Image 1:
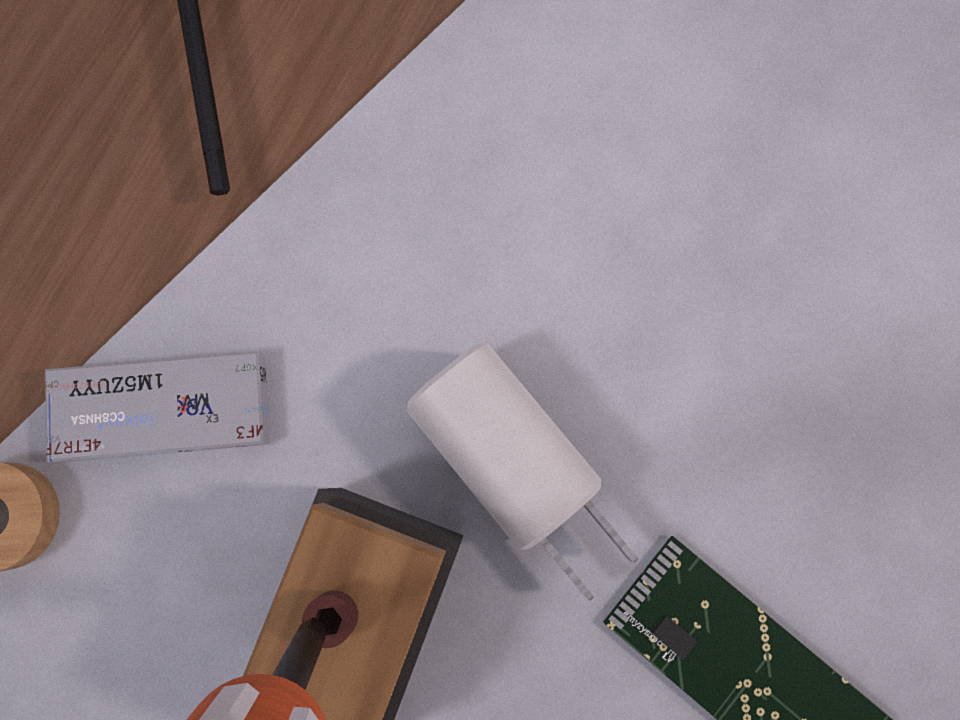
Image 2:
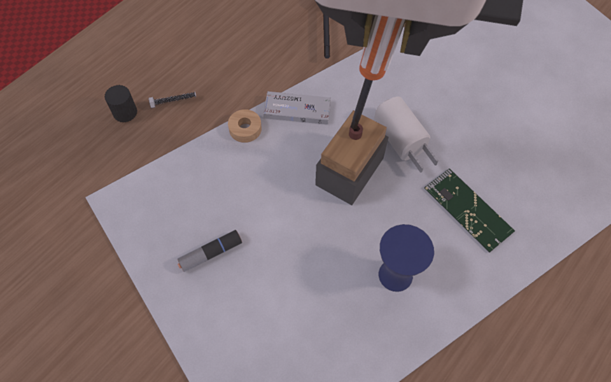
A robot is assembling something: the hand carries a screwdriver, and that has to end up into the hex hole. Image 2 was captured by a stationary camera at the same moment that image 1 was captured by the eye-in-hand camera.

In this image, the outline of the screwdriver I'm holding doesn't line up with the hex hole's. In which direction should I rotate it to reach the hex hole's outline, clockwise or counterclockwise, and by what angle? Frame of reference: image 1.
Clockwise, 21°.
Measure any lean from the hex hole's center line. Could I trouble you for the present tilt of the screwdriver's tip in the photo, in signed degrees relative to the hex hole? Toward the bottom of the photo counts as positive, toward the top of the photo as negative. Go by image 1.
-2°
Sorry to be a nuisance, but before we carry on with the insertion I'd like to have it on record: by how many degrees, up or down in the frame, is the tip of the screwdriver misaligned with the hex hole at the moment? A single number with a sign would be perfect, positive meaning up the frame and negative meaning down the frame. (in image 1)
+2°
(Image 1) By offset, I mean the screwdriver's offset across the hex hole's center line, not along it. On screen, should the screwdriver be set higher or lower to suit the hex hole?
higher
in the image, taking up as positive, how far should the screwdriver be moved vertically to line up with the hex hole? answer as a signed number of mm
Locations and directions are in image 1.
+1.1 mm
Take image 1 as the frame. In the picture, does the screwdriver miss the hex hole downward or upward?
It misses downward in the picture.
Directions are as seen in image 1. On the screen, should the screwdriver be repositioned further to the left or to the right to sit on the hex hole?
It should be repositioned further to the right.
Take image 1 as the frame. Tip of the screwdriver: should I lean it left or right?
Right.
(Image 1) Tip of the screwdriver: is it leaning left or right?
Left.
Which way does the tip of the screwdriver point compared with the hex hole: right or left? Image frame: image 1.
Left
